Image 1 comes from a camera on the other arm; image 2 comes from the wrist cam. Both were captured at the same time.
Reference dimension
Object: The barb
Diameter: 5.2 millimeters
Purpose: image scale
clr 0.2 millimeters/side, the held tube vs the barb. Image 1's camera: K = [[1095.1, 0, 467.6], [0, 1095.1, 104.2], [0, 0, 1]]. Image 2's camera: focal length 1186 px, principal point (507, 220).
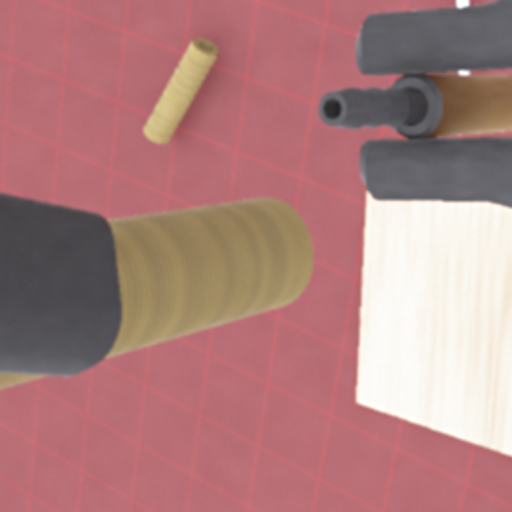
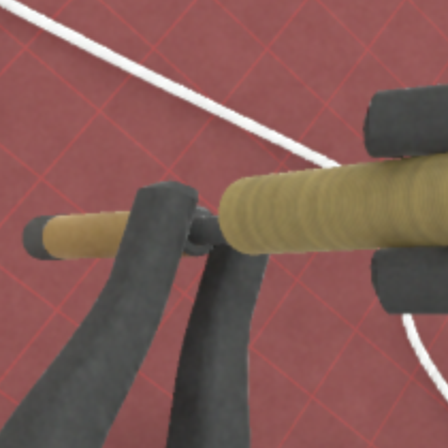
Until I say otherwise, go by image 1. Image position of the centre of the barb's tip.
(332, 108)
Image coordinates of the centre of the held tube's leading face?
(269, 252)
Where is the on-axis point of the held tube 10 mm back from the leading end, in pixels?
(202, 266)
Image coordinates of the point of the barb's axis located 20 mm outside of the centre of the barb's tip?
(221, 112)
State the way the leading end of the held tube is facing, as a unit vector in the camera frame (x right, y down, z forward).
[0.46, -0.02, 0.89]
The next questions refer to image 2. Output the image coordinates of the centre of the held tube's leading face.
(250, 215)
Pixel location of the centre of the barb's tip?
(262, 228)
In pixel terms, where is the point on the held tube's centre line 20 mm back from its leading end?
(339, 208)
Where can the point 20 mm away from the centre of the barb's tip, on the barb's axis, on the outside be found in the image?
(340, 225)
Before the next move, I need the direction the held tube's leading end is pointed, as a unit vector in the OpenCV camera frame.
[-0.73, 0.05, 0.68]
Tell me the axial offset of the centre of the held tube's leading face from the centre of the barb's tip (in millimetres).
18.0
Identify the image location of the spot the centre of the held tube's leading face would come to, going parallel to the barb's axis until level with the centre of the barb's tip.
(182, 219)
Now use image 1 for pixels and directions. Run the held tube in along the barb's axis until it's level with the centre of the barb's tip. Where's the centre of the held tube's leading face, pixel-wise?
(364, 231)
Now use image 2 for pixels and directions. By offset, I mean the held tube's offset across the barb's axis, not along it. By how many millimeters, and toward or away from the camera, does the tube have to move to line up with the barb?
14.6 mm away from the camera.
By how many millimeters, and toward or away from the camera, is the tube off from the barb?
14.6 mm toward the camera.
